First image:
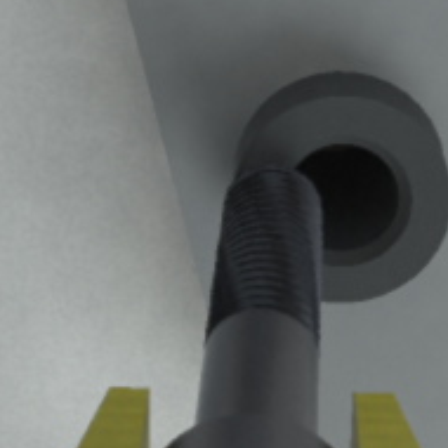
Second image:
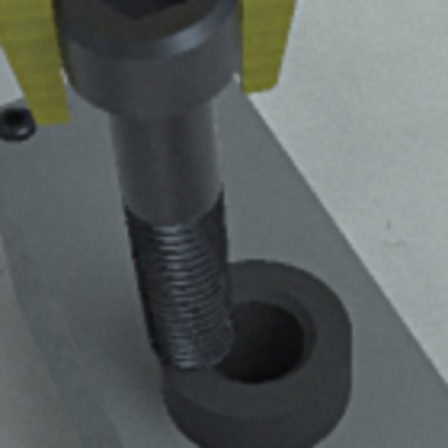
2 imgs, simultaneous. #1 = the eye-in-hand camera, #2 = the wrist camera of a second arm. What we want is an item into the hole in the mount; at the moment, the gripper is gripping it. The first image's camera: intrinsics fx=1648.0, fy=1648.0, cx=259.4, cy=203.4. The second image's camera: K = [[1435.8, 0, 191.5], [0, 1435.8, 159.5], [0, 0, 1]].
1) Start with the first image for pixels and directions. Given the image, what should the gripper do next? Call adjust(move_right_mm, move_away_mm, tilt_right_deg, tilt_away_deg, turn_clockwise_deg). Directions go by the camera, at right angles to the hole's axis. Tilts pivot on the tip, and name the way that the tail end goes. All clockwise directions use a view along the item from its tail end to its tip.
adjust(6.9, 0.5, 2, -6, 0)
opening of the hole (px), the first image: (342, 202)
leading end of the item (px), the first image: (272, 207)
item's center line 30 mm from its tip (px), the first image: (260, 370)
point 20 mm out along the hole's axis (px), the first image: (349, 280)
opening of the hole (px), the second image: (253, 335)
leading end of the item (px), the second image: (191, 334)
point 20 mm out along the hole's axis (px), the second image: (247, 217)
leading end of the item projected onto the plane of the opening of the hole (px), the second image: (192, 345)
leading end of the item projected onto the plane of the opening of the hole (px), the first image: (272, 200)
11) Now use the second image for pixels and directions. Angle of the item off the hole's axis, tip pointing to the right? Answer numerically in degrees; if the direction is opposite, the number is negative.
1
